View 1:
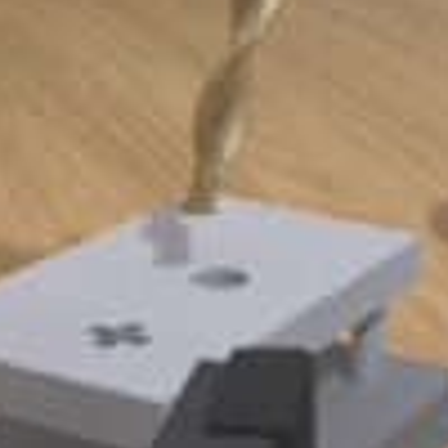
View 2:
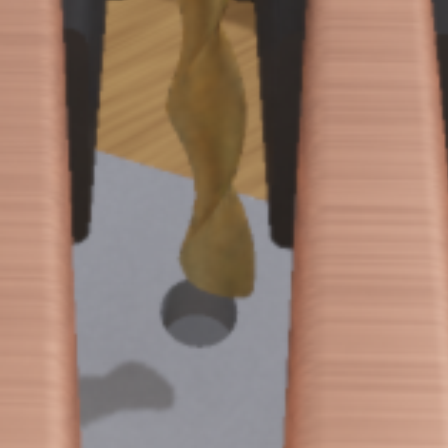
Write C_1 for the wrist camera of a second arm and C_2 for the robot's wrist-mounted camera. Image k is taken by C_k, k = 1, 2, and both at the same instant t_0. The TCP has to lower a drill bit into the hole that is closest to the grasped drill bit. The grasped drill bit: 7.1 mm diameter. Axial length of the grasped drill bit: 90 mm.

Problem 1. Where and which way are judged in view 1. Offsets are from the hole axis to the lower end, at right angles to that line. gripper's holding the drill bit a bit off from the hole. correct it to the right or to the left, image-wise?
to the right
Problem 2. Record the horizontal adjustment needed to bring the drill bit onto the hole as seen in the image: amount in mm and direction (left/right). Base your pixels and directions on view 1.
3 mm right
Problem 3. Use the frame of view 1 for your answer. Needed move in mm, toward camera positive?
-1 mm
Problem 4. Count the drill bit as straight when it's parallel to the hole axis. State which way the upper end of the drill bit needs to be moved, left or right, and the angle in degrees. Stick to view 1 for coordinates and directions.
Left, 15 degrees
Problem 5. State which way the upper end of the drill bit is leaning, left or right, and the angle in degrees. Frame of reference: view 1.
Right, 15 degrees
